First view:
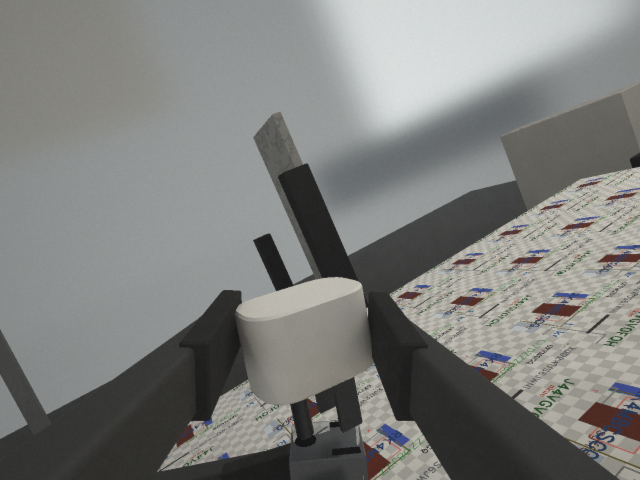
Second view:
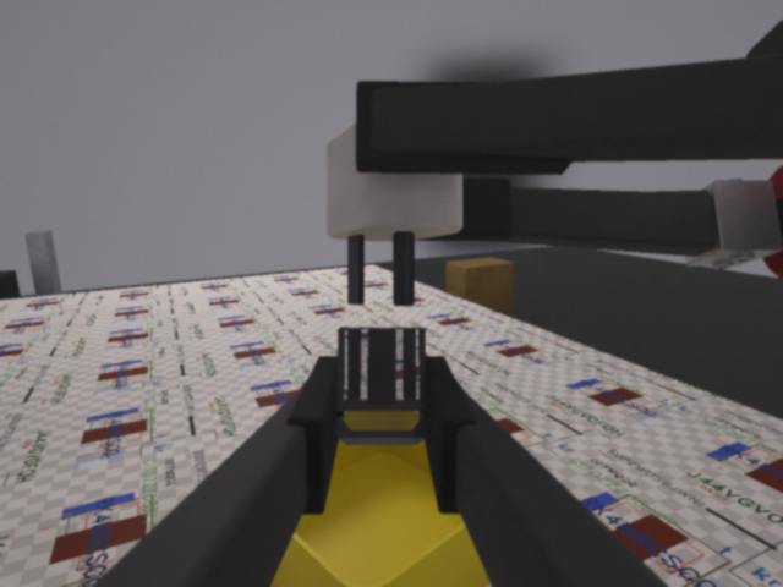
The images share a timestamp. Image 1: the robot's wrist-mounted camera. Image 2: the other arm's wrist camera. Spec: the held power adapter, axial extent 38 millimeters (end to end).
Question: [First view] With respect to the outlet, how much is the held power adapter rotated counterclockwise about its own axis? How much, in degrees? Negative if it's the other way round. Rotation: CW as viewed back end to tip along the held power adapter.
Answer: 26.9

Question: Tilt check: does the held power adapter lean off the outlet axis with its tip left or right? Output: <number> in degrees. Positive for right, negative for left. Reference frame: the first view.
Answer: 5.9

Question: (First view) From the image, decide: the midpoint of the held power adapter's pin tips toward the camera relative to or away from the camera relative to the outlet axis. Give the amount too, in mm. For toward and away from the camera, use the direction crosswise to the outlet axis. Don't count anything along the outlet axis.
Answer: toward, 2 mm

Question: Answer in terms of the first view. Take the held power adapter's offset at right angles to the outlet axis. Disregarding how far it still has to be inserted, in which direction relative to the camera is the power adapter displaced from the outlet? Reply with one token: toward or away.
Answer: toward
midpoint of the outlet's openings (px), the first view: (326, 438)
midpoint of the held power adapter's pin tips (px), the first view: (324, 425)
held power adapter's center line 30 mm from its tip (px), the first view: (303, 323)
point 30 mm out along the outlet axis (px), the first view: (317, 337)
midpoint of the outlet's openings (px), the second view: (381, 328)
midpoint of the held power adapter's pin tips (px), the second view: (391, 305)
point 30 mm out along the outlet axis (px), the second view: (382, 197)
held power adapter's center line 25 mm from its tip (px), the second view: (391, 194)
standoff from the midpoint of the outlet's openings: 5 mm
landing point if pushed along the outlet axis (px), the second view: (390, 328)
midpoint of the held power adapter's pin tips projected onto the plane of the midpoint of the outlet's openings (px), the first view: (325, 442)
